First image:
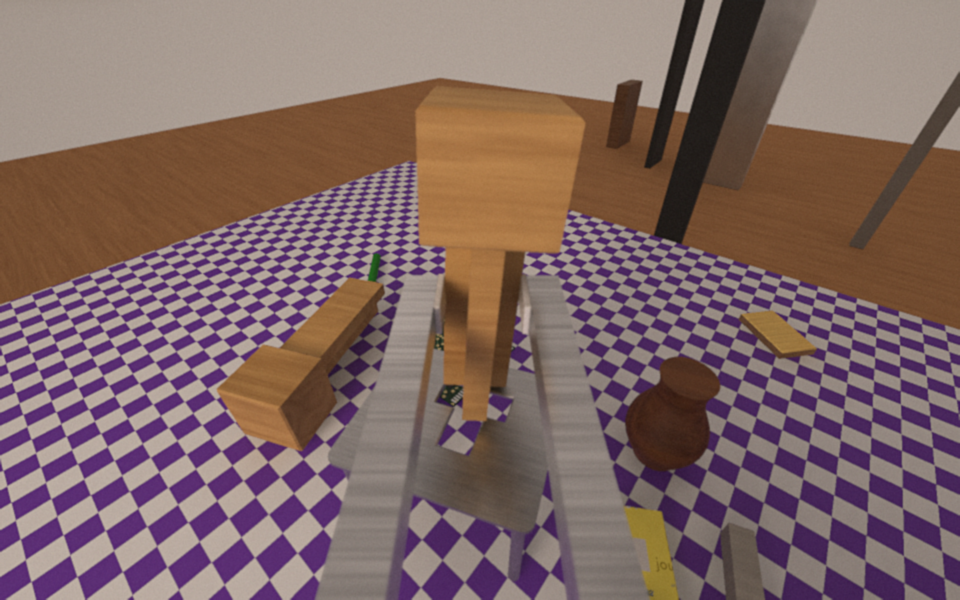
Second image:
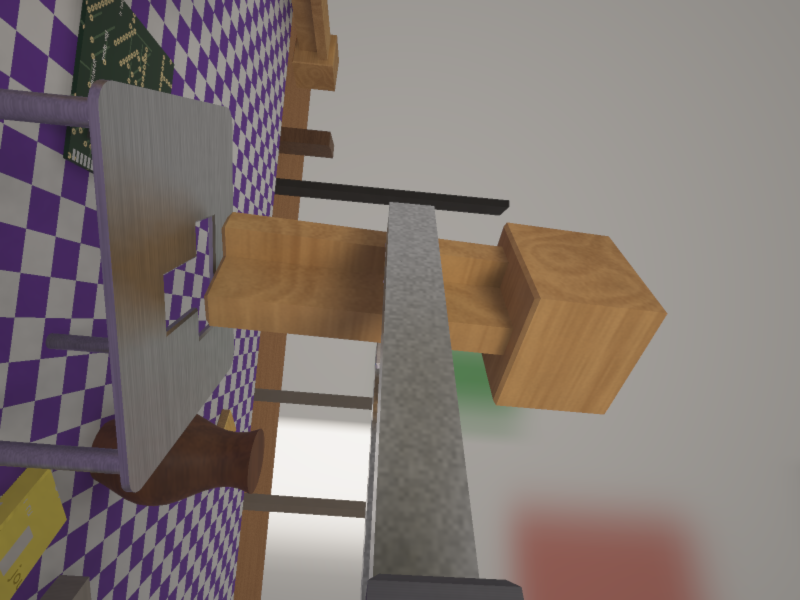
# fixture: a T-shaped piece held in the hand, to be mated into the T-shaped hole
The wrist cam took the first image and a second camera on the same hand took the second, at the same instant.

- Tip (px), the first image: (474, 396)
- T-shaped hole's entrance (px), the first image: (466, 416)
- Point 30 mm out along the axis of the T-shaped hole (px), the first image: (464, 367)
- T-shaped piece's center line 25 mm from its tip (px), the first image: (478, 352)
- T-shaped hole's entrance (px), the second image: (193, 286)
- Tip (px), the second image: (218, 279)
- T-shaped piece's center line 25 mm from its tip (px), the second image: (310, 289)
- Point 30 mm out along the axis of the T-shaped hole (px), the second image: (311, 296)
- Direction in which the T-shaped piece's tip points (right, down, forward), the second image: [-0.99, -0.11, -0.13]
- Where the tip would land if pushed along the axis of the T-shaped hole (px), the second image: (206, 278)
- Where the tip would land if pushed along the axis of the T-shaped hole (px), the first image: (474, 400)
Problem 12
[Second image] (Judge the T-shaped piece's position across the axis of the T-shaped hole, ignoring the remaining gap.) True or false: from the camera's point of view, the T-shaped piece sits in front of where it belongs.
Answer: False
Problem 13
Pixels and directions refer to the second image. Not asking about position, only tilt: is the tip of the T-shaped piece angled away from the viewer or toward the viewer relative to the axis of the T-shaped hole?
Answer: Toward
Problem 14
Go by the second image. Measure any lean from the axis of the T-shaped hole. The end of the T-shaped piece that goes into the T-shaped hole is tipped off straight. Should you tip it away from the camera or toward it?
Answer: away
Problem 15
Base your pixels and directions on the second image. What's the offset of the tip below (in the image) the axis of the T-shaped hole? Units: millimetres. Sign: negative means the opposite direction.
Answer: -2.4
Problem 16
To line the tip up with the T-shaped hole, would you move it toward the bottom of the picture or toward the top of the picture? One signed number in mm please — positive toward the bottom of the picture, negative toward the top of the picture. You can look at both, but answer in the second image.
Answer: +2.4
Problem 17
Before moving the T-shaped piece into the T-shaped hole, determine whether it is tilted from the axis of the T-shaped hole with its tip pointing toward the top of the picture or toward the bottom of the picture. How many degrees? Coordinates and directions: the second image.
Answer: 1° up
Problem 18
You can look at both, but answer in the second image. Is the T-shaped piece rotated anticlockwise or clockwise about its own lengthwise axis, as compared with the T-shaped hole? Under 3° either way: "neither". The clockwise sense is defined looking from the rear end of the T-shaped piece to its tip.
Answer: Anticlockwise
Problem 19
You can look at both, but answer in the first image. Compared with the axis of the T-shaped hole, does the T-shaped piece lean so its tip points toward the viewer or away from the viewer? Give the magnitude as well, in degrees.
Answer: 3° toward
